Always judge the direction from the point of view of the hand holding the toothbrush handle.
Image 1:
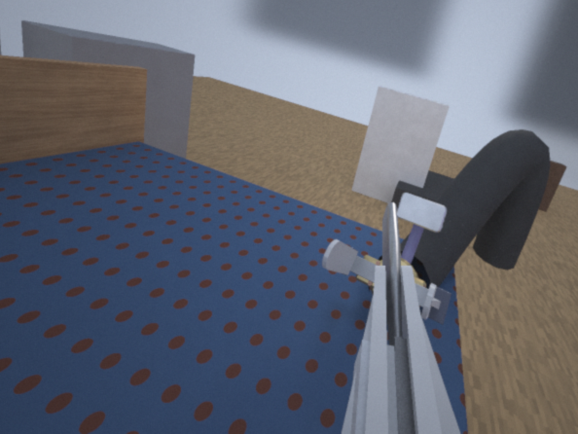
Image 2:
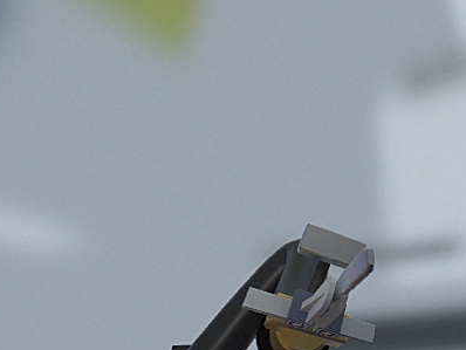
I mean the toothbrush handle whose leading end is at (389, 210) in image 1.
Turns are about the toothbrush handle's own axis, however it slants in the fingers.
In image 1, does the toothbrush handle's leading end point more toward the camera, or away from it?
away
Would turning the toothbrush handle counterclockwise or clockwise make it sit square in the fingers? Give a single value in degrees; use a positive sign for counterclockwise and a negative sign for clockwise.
15
